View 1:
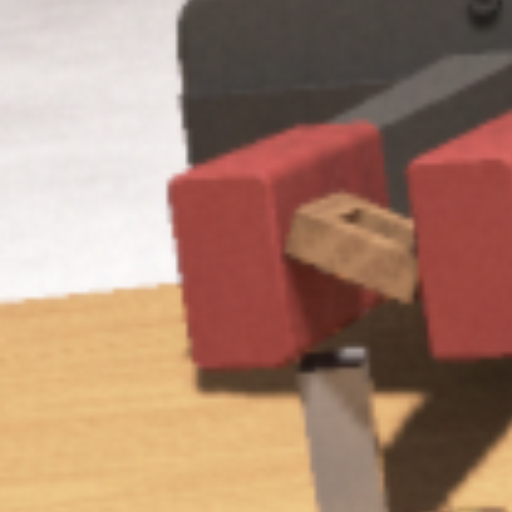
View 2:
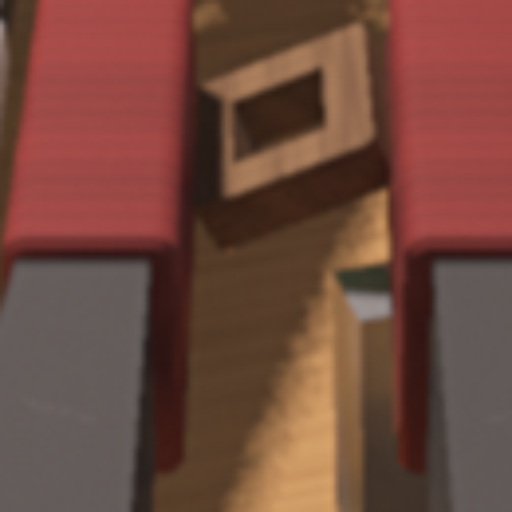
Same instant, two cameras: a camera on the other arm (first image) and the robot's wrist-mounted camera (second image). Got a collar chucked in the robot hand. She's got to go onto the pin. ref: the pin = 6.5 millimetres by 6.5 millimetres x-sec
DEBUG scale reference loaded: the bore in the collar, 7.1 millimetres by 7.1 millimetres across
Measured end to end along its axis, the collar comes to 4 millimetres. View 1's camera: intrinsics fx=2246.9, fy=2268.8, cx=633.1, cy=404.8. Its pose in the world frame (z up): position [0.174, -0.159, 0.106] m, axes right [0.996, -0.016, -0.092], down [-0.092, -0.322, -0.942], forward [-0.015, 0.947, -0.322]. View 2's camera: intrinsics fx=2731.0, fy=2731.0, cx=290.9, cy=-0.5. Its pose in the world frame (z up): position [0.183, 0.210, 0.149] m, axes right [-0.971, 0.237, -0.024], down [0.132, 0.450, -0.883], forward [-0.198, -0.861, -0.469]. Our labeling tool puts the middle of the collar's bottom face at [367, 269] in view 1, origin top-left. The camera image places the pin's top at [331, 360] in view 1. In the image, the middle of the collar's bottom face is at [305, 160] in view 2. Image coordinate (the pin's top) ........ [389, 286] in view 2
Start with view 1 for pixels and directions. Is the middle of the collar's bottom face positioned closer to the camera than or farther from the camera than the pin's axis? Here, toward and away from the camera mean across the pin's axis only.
closer

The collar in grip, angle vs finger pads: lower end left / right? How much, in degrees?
left, 25°

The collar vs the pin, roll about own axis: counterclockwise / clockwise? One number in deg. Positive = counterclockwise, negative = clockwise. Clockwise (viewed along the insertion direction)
-17

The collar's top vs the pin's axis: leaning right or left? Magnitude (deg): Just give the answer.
right, 25°

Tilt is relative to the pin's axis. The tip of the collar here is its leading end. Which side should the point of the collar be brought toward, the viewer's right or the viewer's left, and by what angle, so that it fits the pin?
The viewer's right, 25°
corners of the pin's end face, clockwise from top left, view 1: [301, 354], [365, 346], [363, 366], [297, 373]
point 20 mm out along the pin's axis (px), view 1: [303, 162]
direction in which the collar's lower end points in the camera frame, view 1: [-0.34, 0.90, 0.27]
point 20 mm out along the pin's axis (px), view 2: [387, 38]
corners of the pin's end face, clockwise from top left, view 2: [330, 271], [417, 254], [448, 303], [359, 320]
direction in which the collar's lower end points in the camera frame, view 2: [0.43, 0.73, 0.53]
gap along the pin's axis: 9.7 mm
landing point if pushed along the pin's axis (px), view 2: [308, 276]
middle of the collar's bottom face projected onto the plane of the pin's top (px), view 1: [380, 364]
